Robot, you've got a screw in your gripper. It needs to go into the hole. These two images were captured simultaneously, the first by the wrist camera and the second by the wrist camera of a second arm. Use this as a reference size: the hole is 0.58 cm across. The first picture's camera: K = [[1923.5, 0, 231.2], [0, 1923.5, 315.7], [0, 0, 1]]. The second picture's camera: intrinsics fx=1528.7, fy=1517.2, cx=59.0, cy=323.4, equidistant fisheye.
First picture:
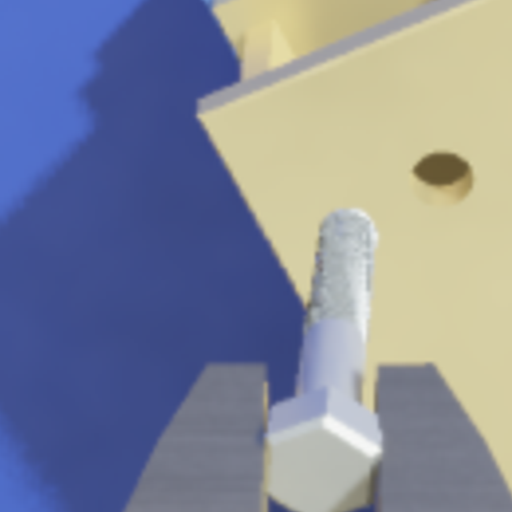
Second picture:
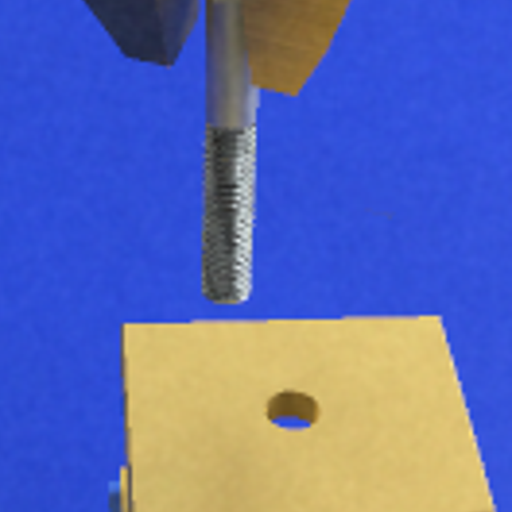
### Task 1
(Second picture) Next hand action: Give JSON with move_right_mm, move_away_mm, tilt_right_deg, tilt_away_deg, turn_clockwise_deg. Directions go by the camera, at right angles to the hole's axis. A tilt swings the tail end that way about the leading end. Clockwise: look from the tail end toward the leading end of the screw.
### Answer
{"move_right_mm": 7.7, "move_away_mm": -3.9, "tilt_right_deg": 1, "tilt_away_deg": -6, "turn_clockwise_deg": 0}
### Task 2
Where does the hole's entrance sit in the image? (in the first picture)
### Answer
(441, 179)
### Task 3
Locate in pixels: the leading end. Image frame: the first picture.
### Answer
(347, 233)
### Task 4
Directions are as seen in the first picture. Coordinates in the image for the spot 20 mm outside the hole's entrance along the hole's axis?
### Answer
(450, 302)
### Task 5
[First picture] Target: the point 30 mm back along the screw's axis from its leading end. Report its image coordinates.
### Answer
(326, 417)
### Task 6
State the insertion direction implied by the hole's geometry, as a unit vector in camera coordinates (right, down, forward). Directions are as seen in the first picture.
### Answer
[0.06, -0.56, 0.83]
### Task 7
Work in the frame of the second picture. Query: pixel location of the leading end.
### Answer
(225, 292)
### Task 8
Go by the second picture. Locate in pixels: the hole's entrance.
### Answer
(292, 410)
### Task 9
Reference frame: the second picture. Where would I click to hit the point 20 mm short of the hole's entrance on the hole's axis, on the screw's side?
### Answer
(307, 256)
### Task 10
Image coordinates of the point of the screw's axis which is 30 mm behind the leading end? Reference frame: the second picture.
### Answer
(232, 14)
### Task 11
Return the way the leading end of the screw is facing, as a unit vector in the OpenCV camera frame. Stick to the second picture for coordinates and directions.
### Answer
[0.03, 0.83, 0.56]
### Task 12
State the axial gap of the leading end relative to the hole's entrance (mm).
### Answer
11.8 mm
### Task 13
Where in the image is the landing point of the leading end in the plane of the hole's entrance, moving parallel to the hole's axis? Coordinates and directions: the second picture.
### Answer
(221, 379)
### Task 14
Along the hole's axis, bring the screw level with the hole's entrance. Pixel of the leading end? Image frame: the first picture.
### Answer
(348, 164)
